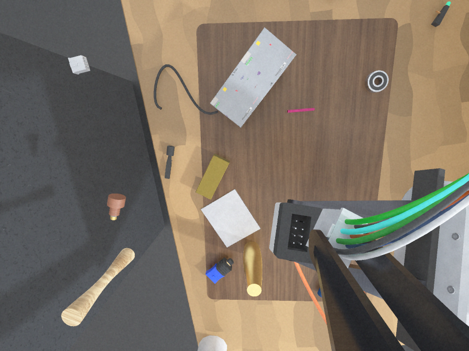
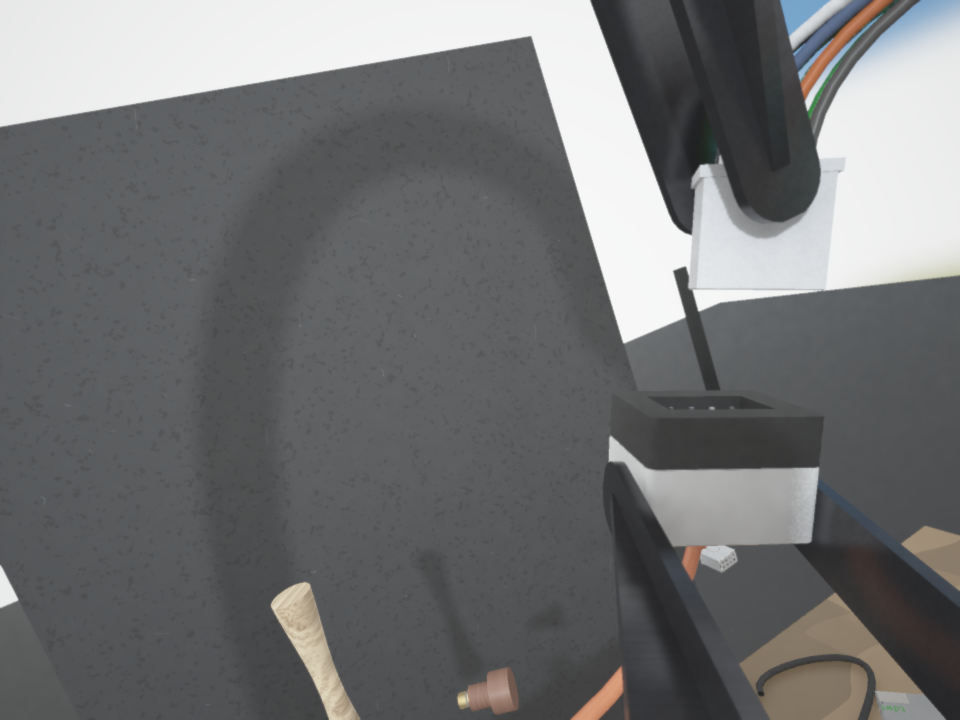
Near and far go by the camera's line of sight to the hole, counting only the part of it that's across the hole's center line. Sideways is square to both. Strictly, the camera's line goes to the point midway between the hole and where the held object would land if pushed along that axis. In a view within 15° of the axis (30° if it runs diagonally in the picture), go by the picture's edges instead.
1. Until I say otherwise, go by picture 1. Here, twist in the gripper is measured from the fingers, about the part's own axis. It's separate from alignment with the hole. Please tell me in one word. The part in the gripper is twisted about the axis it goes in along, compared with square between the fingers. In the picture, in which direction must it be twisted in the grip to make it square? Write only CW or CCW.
CCW
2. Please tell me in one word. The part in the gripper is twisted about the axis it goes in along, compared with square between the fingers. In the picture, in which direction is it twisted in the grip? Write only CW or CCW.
CW
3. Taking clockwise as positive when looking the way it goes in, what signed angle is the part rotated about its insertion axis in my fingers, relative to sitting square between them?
26°
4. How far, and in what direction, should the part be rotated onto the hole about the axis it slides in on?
19 degrees counterclockwise
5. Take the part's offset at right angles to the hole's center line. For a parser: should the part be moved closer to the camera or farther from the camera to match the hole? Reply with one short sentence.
It should be moved closer to the camera.
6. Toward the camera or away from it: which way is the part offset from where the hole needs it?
Away
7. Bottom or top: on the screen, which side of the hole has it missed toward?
top
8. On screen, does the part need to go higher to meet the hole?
No
